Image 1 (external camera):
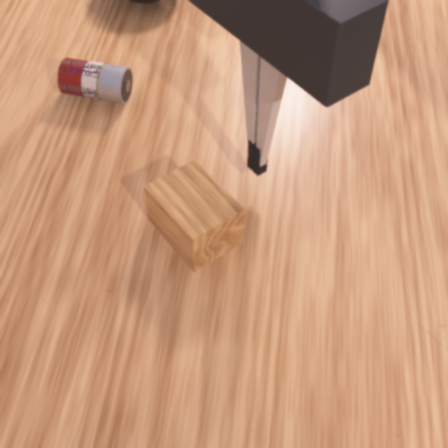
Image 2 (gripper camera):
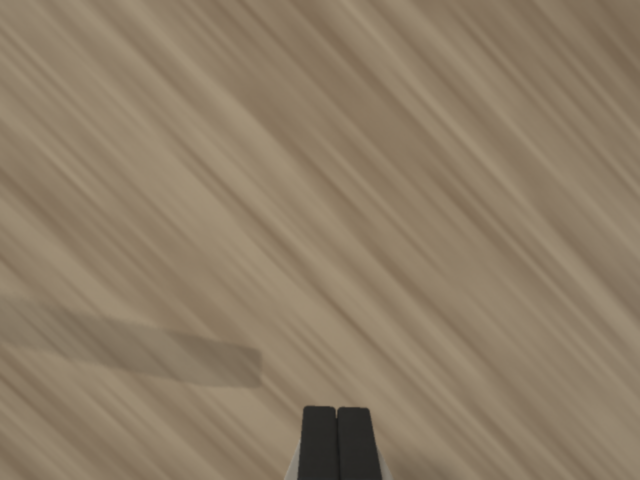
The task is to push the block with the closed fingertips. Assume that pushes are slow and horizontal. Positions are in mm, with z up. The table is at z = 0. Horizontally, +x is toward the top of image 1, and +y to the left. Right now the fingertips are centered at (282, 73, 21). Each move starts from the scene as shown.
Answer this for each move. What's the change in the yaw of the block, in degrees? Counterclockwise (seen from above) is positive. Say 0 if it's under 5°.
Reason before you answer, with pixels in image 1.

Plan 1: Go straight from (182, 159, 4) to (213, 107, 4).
Center of mass: (194, 214)
Path: (142, 285) to (214, 250)
Looking along the push, its line passes 27 mm right of the center of mass.
Pushing on the right turns it counterclockwise.
Answer: 32

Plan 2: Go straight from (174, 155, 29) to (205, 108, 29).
Center of mass: (194, 214)
Path: (143, 274) to (212, 239)
Looking along the push, its line passes 33 mm right of the center of mass.
Pushing on the right turns it counterclockwise.
Answer: 24

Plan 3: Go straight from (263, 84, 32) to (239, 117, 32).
Center of mass: (194, 214)
Path: (244, 177) to (201, 200)
The line of the push goes through the center of mass.
That leaves almost no lever to turn it.
Answer: 0
